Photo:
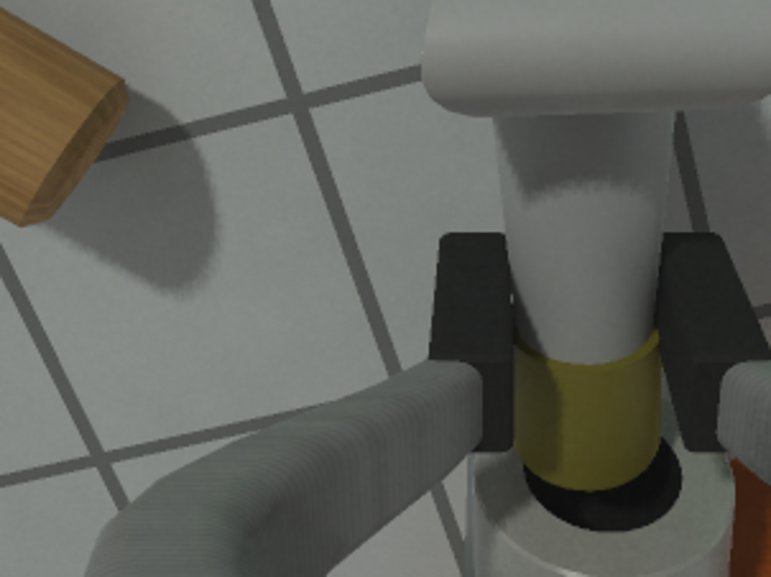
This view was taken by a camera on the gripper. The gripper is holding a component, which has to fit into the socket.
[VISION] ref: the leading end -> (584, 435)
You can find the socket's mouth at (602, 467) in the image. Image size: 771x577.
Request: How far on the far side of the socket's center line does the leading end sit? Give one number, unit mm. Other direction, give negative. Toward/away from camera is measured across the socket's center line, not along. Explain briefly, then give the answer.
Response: Leading end at (584, 435), socket at (602, 467)
Gap along the axis ≈ 3.2 mm
Pushed straight in, it lands at (583, 455)
Its miss has a component of 10.3 px further from the camera
Scale that way ≈ 5.91 px/mm
Offset = 10.3 / 5.91 = 1.7 mm
Answer: 1.7
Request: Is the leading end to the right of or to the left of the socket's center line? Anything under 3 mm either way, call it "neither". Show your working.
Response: Leading end at (584, 435), socket at (602, 467)
Gap along the axis ≈ 3.2 mm
Pushed straight in, it lands at (583, 455)
Its miss has a component of 18.9 px to the left
Scale that way ≈ 7.98 px/mm
Offset = 18.9 / 7.98 = 2.4 mm
Answer: neither
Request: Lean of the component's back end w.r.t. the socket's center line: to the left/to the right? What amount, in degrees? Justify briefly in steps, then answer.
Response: Leading end at (584, 435)
50 mm back along its center line: (582, 65)
If it were straight, that would be at (595, 66)
The difference has a component of 13.1 px to the left
At about 9.17 px/mm, that's 13.1 / 9.17 = 1.4 mm
Its back end leans asin(1.4 / 50) = 2° that way, so its leading end points to the right
Answer: left, 2°
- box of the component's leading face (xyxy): [514, 388, 656, 490]
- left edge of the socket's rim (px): (523, 460)
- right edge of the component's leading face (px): (656, 440)
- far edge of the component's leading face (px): (586, 388)
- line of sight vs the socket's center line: 47°
